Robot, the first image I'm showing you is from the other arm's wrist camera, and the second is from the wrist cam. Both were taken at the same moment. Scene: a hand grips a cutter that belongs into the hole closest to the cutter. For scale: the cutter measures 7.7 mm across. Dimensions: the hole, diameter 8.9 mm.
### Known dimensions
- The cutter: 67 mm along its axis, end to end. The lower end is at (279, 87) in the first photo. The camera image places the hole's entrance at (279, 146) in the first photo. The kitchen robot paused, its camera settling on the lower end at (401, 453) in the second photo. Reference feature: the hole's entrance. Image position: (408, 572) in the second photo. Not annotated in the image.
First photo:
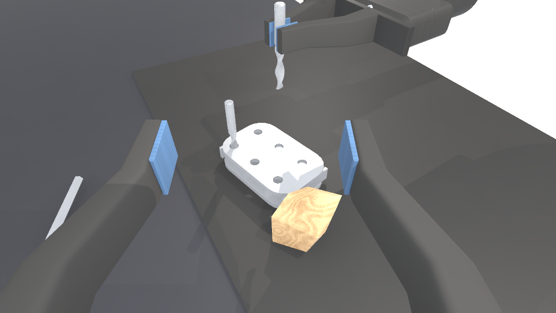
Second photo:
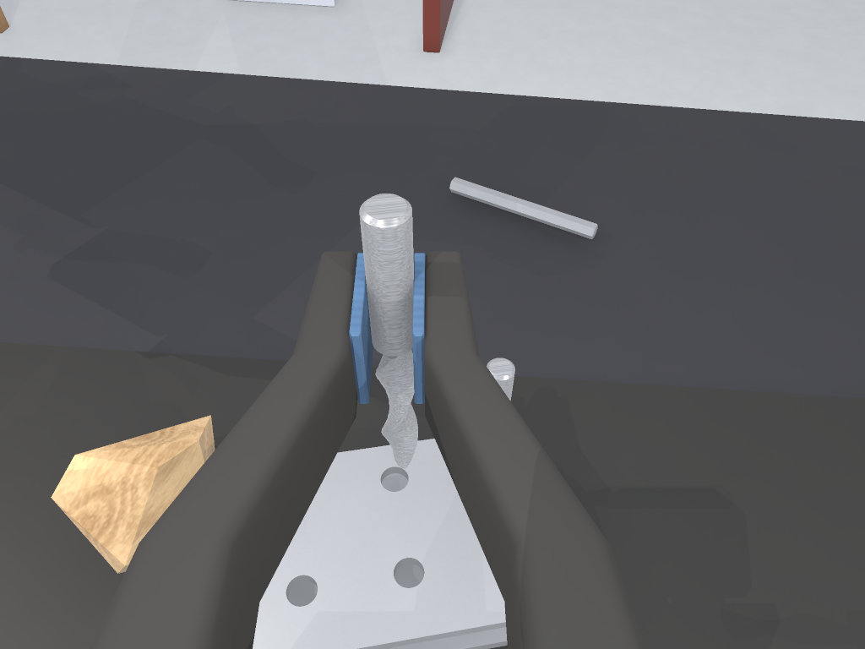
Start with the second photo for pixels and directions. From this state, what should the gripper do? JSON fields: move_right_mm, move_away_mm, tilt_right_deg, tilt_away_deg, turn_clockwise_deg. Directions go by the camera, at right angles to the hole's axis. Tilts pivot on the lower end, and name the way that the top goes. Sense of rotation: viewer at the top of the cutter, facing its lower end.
{"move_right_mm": 0.3, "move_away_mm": 0.2, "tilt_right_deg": 0, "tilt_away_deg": 0, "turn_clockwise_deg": 0}
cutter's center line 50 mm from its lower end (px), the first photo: (279, 27)
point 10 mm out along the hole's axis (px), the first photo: (279, 138)
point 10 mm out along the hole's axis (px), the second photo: (408, 558)
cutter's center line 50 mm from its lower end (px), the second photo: (390, 291)
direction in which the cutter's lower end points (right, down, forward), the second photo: [0.00, 0.67, 0.74]
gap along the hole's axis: 65.3 mm
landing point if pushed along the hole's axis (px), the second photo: (407, 573)
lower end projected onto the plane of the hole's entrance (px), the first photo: (279, 146)
